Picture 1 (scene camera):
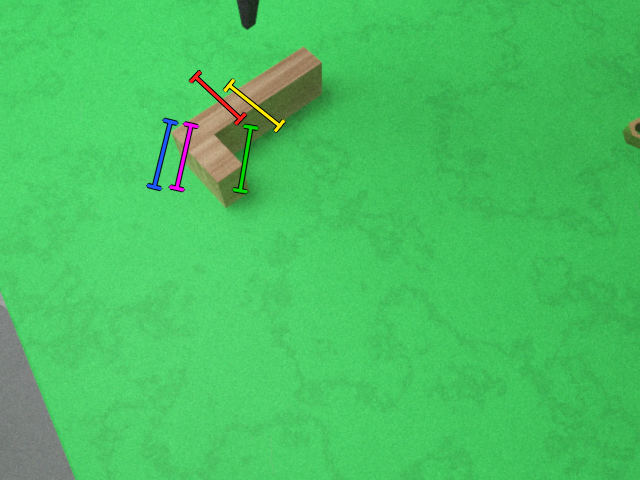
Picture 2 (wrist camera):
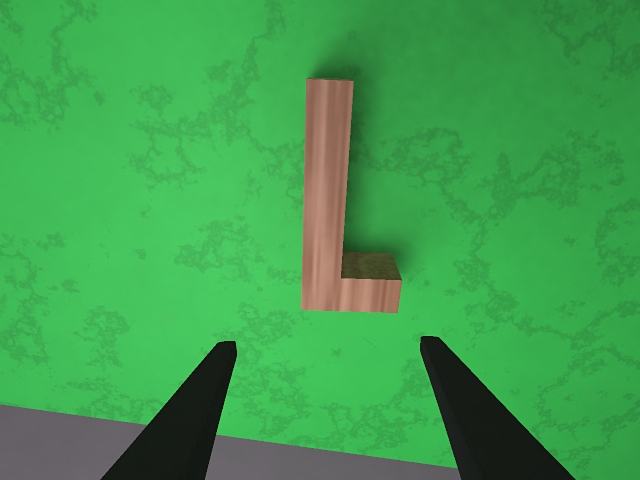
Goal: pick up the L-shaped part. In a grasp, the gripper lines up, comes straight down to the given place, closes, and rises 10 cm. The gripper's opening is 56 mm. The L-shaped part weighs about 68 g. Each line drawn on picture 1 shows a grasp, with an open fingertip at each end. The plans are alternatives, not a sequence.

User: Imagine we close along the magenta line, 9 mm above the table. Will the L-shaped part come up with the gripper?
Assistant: No.

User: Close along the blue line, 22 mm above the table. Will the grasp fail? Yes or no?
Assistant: Yes

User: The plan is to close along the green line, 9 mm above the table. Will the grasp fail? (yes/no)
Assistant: yes
